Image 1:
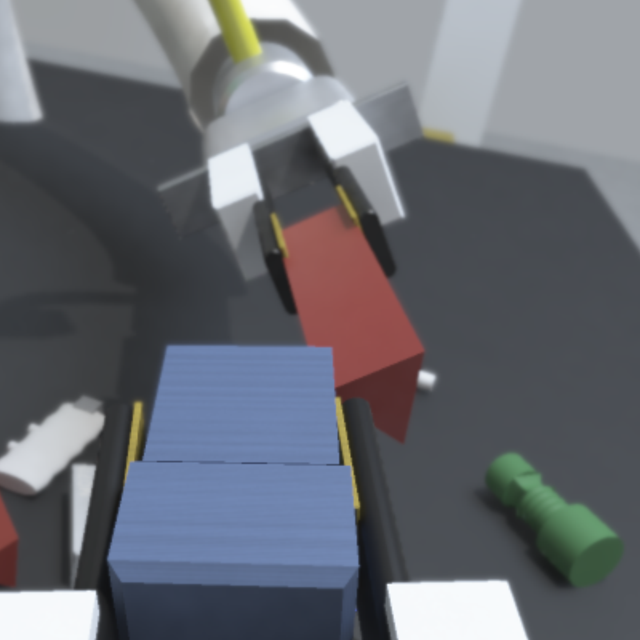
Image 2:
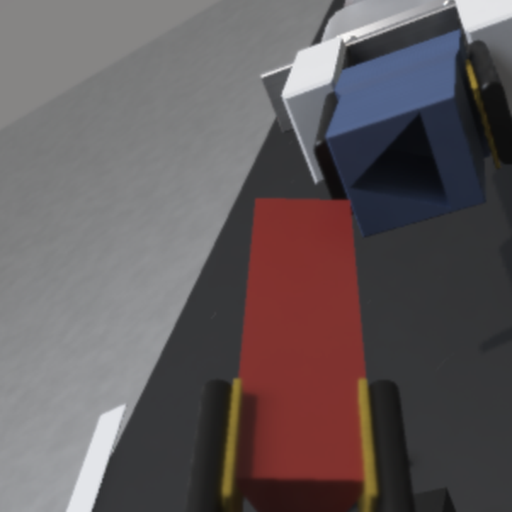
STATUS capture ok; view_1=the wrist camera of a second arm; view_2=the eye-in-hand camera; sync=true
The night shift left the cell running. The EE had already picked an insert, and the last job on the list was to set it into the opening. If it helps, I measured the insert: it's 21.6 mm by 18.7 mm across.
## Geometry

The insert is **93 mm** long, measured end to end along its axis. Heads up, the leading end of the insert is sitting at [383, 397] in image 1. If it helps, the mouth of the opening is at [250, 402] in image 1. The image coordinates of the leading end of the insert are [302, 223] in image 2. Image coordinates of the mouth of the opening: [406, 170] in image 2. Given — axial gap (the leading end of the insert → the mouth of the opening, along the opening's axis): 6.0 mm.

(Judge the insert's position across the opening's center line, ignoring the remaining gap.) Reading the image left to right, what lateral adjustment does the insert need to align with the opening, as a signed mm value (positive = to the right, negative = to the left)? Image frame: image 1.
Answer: -25.8 mm
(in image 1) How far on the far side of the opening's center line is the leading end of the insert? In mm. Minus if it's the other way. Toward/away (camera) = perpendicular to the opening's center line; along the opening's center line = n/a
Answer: 4.5
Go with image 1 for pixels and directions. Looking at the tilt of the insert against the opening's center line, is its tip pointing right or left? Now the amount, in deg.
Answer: 7° right
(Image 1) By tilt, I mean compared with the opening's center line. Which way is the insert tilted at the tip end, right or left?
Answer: Right
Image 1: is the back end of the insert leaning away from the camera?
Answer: yes
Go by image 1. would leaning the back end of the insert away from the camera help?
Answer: no
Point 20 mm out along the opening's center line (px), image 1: [254, 344]
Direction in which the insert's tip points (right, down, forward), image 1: [0.05, 0.46, -0.89]
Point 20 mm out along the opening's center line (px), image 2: [401, 204]
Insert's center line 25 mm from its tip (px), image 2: [301, 278]
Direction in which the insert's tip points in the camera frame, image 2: [0.00, -0.58, 0.81]
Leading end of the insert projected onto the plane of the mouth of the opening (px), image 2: [305, 213]
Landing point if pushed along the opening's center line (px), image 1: [385, 416]
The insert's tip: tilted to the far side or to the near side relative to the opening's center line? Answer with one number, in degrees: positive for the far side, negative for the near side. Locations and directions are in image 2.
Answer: -2
